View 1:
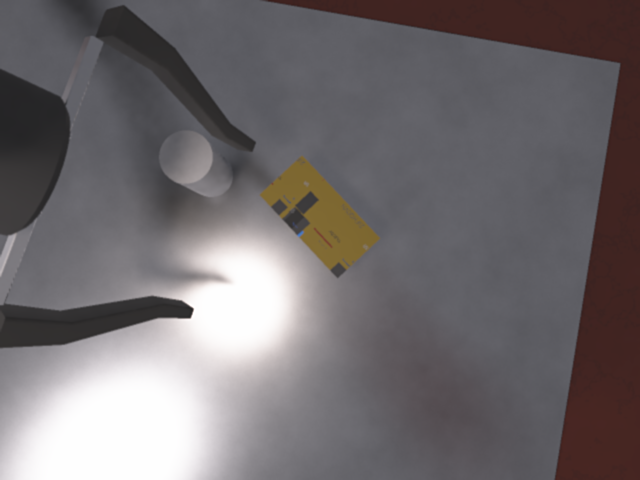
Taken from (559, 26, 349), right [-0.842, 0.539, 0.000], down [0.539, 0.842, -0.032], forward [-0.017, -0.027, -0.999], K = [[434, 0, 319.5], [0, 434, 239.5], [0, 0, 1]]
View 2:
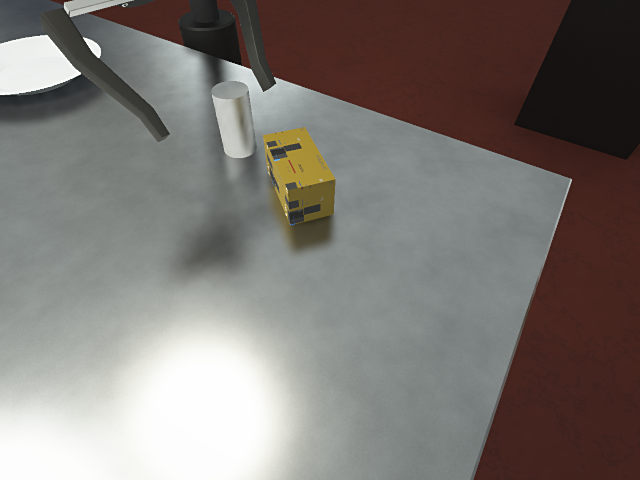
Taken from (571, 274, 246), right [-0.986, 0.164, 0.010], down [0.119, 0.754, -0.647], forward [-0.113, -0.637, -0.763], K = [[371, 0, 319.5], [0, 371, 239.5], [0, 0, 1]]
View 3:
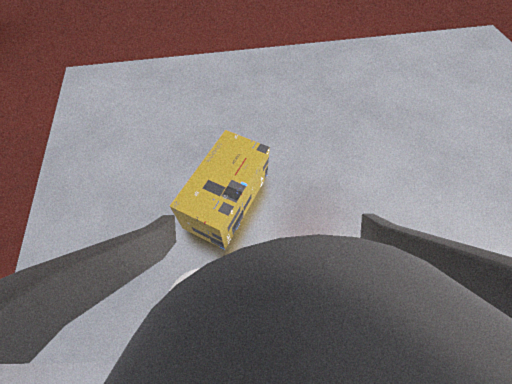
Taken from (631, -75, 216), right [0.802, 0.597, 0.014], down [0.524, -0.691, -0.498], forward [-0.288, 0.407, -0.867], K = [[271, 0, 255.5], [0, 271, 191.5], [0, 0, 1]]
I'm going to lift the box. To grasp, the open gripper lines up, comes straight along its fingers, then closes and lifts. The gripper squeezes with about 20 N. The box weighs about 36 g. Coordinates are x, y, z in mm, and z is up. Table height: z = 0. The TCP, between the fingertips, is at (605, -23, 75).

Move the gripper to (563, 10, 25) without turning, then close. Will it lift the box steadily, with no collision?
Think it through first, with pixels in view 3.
Open fingertips: (183, 193) and (310, 192)
Their height above the table: 25 mm
Way in: a finger hits the box at (174, 208).
Answer: No
